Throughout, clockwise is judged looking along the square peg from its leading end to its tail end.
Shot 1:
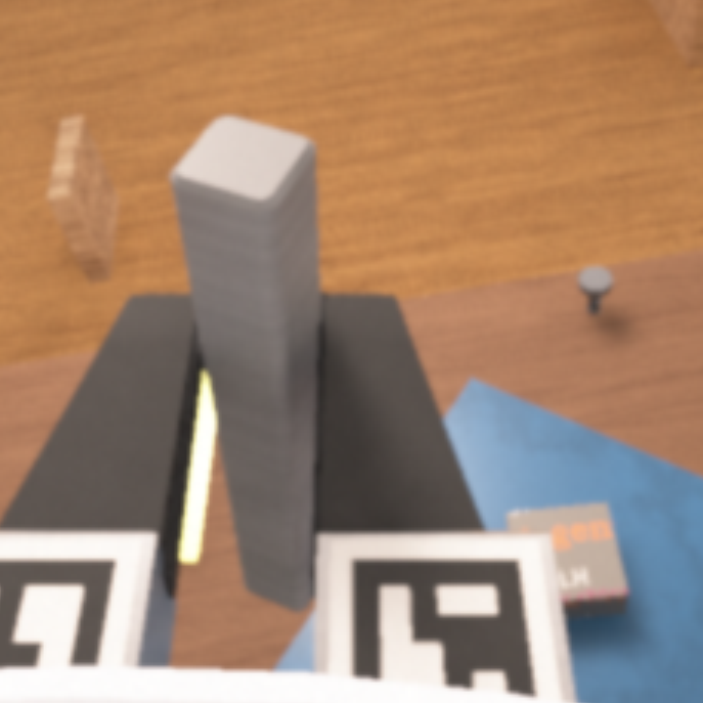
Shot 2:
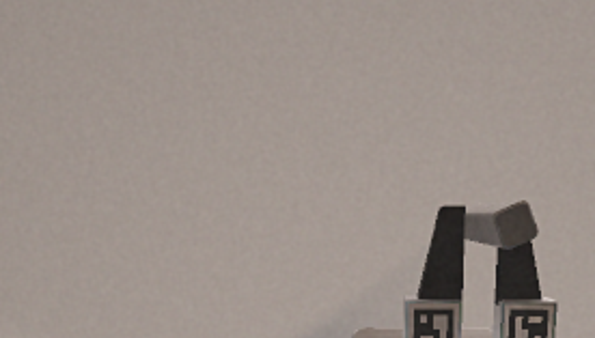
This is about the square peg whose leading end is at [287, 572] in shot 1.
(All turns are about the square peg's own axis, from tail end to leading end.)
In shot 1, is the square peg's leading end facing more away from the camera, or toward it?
Away
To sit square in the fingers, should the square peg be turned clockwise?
Yes
